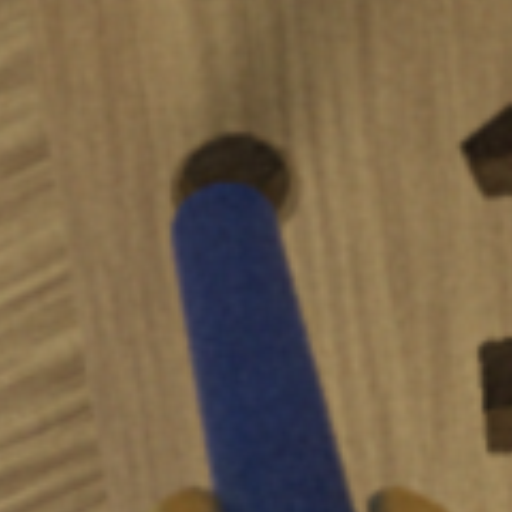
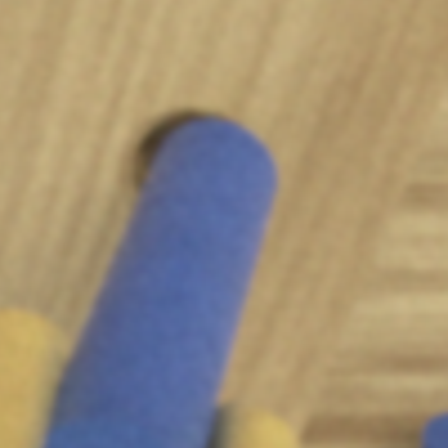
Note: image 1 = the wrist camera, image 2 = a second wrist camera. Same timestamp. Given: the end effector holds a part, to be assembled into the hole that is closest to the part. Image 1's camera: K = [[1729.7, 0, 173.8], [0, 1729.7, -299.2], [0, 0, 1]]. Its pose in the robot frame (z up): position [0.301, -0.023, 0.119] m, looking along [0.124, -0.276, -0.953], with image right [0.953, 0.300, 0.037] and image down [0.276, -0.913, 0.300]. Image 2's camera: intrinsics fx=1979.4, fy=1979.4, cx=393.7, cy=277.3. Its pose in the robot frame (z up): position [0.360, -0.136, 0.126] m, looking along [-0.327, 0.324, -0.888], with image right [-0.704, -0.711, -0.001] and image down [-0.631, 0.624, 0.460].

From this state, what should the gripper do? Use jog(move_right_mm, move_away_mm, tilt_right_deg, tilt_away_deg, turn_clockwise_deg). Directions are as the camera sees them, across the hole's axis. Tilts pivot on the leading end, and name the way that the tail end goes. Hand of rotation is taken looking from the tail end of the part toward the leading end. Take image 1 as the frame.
jog(1.2, -1.7, -4, 0, 0)
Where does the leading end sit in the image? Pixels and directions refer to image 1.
(224, 230)
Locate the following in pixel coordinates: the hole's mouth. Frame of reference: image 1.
(235, 189)
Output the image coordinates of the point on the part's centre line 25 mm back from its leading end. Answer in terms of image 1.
(278, 480)
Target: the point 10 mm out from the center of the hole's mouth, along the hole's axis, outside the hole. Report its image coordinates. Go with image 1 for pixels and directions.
(246, 272)
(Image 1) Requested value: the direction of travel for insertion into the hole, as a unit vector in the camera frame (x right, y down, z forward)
[-0.04, -0.30, 0.95]
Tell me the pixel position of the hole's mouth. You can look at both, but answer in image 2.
(193, 177)
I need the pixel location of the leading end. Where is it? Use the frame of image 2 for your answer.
(215, 177)
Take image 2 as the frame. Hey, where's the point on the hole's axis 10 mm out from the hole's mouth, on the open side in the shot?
(178, 245)
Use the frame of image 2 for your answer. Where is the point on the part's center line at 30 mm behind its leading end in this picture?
(132, 410)
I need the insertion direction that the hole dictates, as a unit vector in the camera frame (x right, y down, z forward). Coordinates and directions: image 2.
[0.00, -0.46, 0.89]
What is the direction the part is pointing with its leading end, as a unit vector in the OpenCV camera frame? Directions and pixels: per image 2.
[0.06, -0.43, 0.90]
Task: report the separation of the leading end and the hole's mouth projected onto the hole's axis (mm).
2.5 mm
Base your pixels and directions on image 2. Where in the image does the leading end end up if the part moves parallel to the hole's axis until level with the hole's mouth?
(219, 161)
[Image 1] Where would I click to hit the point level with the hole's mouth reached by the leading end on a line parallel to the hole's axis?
(222, 210)
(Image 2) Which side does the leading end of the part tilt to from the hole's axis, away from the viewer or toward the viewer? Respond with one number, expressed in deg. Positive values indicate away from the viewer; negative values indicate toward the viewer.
1
